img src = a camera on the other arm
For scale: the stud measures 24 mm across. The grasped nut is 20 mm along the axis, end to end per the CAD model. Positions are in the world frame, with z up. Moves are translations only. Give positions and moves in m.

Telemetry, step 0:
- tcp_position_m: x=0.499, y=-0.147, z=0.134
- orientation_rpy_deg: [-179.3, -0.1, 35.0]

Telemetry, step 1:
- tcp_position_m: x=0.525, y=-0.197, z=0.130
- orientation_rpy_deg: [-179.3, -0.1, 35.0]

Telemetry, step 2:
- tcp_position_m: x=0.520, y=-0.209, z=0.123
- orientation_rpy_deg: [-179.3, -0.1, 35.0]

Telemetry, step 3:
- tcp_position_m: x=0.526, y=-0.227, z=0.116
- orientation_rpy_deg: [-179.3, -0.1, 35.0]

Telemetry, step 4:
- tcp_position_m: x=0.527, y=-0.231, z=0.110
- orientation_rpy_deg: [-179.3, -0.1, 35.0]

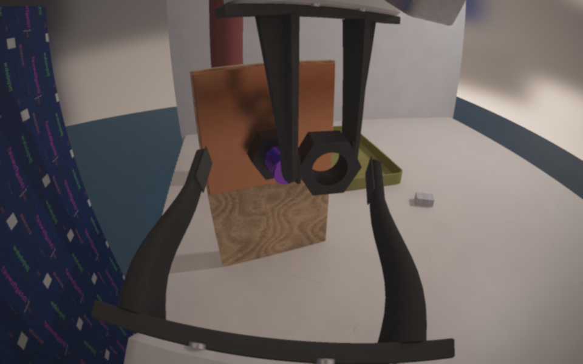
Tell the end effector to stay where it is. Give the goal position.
x=0.527, y=-0.231, z=0.110

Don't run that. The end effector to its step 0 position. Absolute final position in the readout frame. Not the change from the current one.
x=0.499, y=-0.147, z=0.134

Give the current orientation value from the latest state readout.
[-179.3, -0.1, 35.0]
